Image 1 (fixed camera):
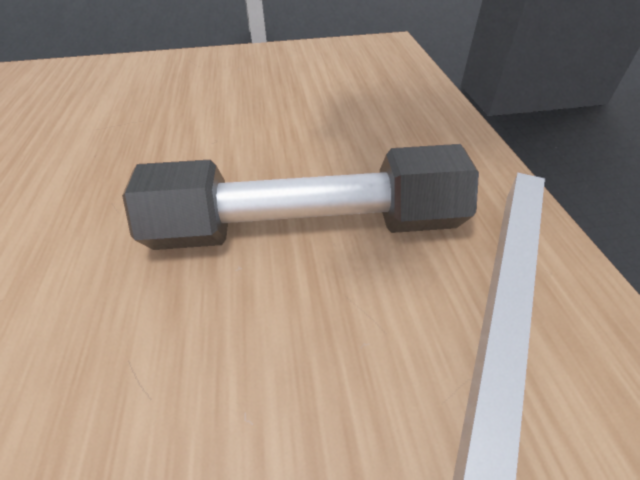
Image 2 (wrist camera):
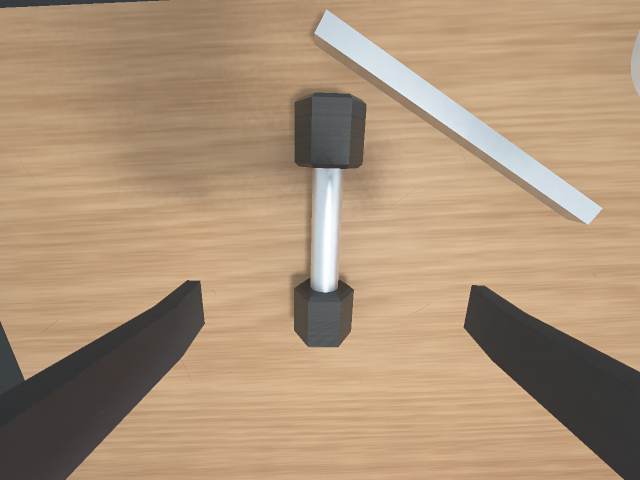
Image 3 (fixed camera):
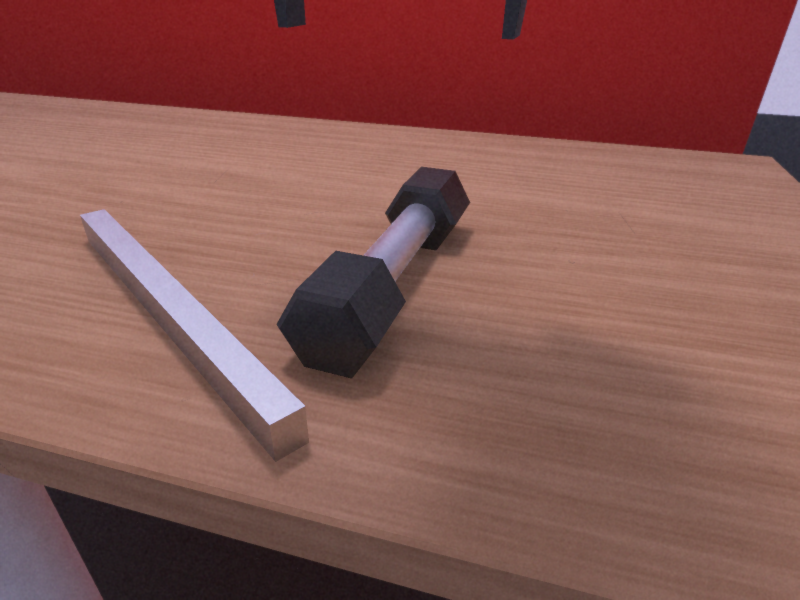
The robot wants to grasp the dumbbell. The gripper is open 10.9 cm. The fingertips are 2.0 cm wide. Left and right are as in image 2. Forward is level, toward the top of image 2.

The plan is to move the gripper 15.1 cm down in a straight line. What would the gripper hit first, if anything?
The table
